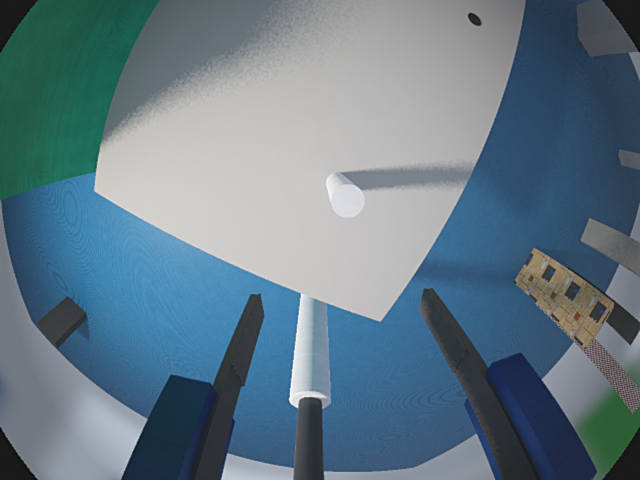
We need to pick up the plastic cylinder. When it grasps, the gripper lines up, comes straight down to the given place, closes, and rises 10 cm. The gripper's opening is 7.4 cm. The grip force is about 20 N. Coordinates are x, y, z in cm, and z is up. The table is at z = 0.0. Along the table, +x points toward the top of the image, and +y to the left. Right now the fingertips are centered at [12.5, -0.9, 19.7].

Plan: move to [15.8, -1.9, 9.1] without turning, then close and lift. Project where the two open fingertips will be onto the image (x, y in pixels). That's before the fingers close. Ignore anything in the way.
[300, 193] and [387, 193]

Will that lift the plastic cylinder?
Yes.
